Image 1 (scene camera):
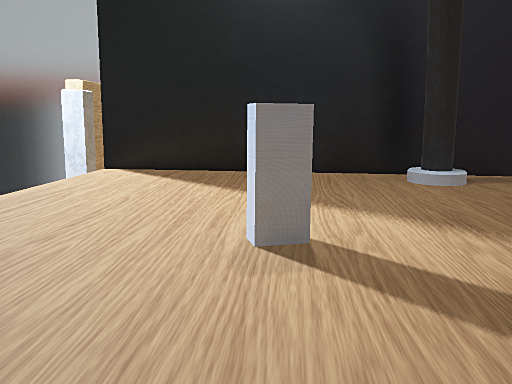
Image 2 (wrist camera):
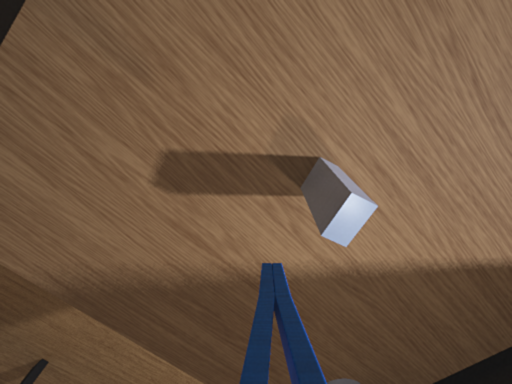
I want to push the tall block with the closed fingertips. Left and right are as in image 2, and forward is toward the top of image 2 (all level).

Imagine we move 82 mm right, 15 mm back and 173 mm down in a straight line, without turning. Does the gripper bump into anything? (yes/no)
yes
